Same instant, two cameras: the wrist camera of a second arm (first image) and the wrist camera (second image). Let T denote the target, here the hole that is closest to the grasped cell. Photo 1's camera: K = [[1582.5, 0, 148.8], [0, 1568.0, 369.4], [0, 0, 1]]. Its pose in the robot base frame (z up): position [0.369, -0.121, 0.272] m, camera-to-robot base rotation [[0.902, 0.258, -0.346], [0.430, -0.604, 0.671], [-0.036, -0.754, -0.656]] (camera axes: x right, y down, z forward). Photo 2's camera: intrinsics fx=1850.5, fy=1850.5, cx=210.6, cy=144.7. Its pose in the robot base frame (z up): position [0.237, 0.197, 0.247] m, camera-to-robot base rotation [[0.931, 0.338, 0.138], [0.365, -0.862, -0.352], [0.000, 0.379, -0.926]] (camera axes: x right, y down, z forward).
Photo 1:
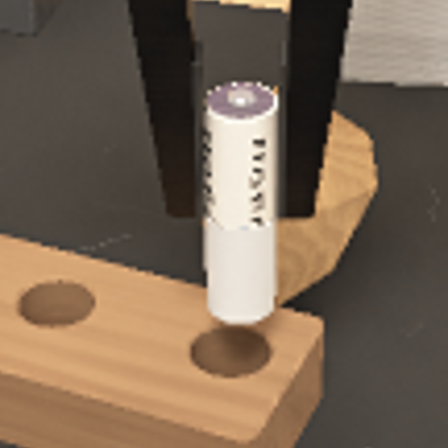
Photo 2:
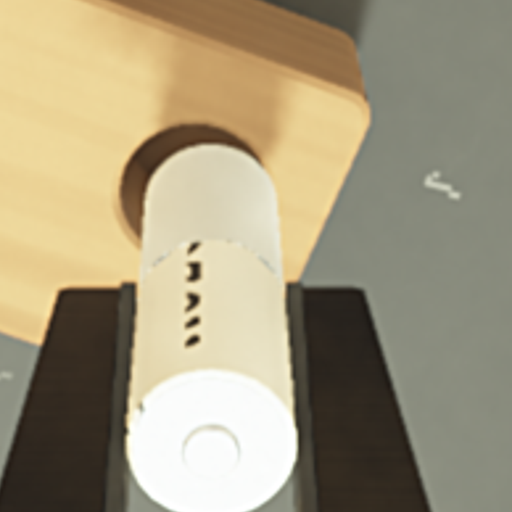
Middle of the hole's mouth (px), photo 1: [230, 348]
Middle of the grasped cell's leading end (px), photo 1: [240, 303]
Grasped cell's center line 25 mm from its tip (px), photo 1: [240, 207]
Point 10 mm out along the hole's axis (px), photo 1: [230, 312]
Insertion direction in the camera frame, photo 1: [0.04, 0.75, 0.66]
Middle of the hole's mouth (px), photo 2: [193, 195]
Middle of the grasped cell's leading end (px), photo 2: [211, 204]
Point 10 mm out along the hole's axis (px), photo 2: [192, 232]
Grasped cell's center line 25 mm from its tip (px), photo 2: [211, 309]
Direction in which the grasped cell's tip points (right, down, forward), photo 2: [0.00, -0.38, 0.93]
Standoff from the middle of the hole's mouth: 9.8 mm
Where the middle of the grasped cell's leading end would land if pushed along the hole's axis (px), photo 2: [211, 169]
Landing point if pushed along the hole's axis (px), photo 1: [240, 338]
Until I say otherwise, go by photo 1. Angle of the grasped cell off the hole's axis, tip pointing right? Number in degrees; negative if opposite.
0.0
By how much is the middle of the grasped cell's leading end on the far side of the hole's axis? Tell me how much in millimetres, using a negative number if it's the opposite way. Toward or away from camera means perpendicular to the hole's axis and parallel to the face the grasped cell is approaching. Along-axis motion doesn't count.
3.3
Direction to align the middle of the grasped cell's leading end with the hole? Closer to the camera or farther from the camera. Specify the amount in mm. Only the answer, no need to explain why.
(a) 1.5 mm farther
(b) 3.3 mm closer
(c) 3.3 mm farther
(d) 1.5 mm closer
b
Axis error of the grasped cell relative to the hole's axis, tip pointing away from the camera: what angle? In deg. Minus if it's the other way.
0.0
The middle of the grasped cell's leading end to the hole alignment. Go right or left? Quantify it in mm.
2.1 mm left
